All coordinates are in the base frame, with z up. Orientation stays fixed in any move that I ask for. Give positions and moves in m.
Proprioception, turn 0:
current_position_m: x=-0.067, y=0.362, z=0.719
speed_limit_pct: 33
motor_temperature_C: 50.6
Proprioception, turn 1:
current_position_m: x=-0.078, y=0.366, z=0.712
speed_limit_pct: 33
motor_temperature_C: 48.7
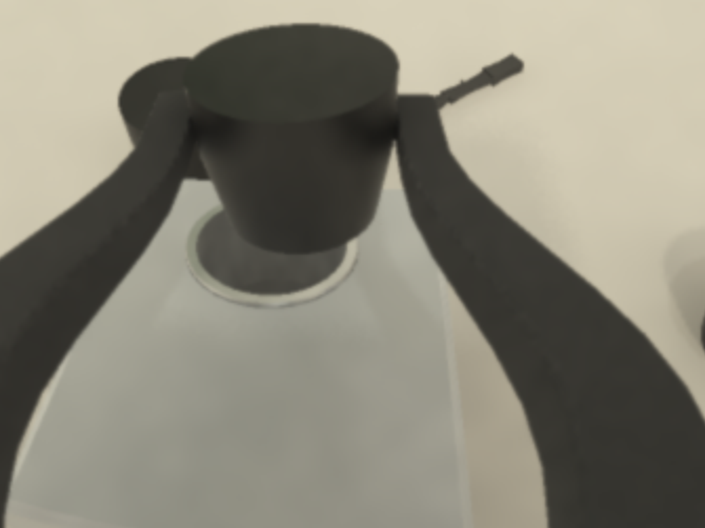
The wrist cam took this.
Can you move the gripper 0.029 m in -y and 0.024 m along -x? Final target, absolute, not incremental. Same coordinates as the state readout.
x=-0.102, y=0.337, z=0.712

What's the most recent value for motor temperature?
48.7 C
